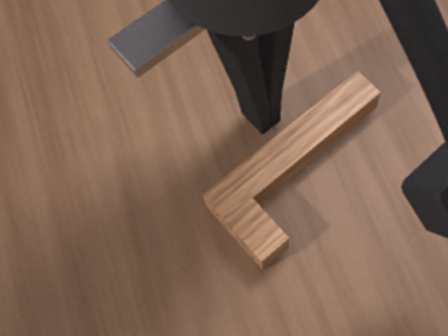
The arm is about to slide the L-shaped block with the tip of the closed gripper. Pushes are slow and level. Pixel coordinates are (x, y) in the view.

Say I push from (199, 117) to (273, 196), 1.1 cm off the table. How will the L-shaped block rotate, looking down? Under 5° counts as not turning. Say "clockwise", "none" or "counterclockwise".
counterclockwise
